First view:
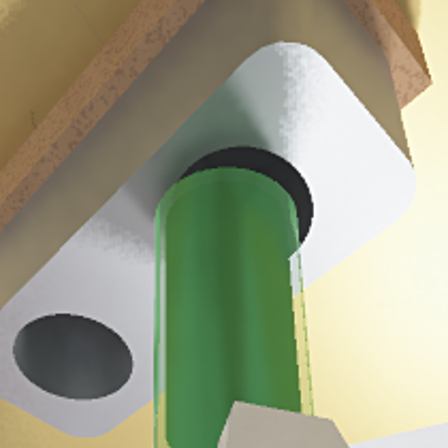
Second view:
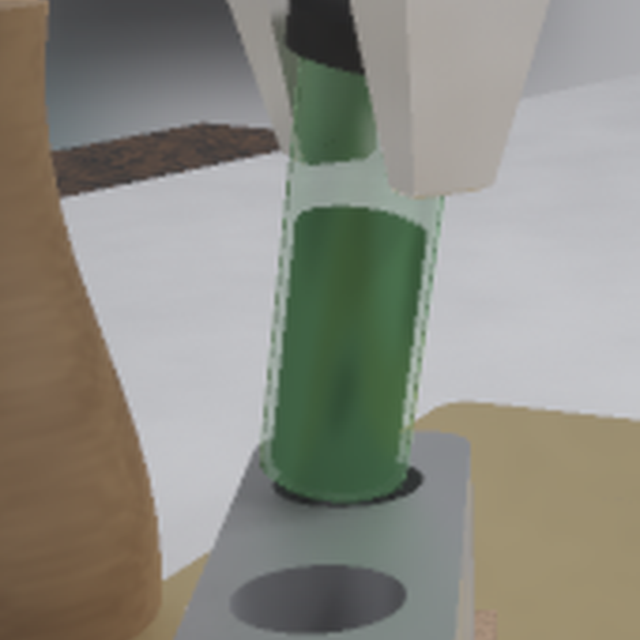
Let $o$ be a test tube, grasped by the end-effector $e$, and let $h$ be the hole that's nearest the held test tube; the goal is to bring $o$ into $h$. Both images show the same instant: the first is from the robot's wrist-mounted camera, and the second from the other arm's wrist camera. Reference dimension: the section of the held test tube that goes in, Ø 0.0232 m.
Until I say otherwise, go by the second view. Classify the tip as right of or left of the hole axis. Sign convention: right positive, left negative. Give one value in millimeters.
-2.4

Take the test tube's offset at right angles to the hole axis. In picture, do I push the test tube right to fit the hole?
Yes

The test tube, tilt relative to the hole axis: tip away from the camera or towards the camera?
away

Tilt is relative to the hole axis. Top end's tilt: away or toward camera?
toward

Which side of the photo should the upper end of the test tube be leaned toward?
The left.

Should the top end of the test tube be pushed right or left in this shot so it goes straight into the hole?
Left.

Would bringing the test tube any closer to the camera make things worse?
Yes

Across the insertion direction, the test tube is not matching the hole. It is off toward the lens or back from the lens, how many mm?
Toward the lens, 1.2 mm.
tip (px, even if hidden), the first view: (225, 220)
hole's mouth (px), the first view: (241, 215)
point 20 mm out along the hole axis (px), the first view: (242, 295)
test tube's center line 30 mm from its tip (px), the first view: (232, 375)
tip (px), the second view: (332, 471)
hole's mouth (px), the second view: (348, 481)
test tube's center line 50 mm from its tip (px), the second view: (369, 165)
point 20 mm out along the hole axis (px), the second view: (342, 359)
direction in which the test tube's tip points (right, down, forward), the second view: [-0.14, 0.90, 0.42]
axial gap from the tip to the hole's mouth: 2.2 mm
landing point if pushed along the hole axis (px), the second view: (333, 484)
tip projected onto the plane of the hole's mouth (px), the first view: (226, 211)

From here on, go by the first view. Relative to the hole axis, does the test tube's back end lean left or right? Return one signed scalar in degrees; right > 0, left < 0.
1.9

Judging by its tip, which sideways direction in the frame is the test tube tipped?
Left

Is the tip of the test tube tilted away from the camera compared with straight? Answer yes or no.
no

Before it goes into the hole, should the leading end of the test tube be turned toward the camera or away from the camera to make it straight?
away
